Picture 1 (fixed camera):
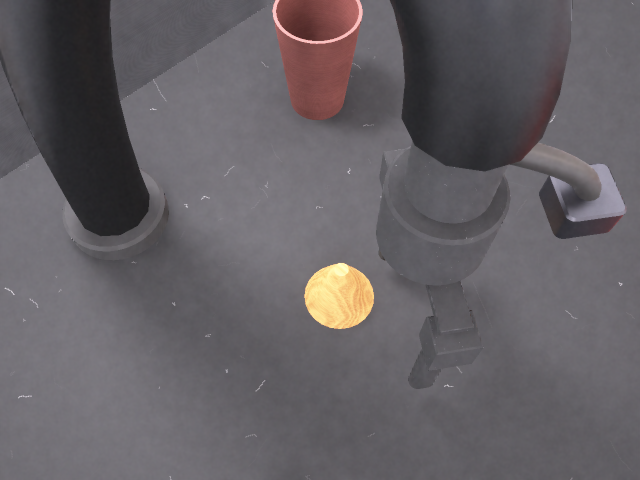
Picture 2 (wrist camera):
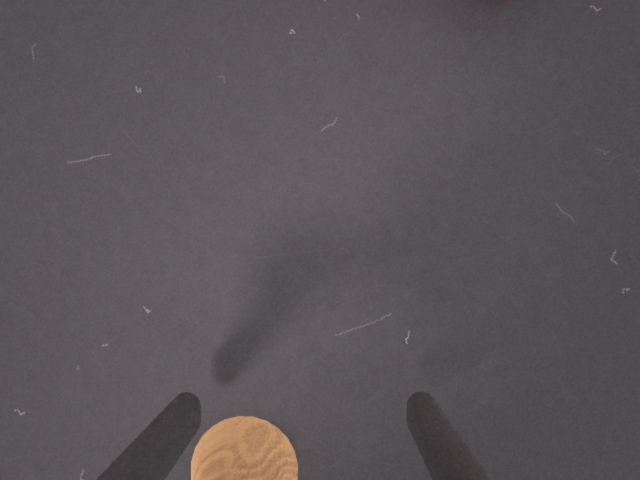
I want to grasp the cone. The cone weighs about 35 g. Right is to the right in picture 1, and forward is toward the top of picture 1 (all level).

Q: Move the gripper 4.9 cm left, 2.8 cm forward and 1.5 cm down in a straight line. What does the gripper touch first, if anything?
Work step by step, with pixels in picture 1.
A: Path of the gripper's tip: [405, 313] to [342, 288]
Height above the table: 2.9 cm to 1.4 cm
Nothing is in the way.
Answer: Nothing
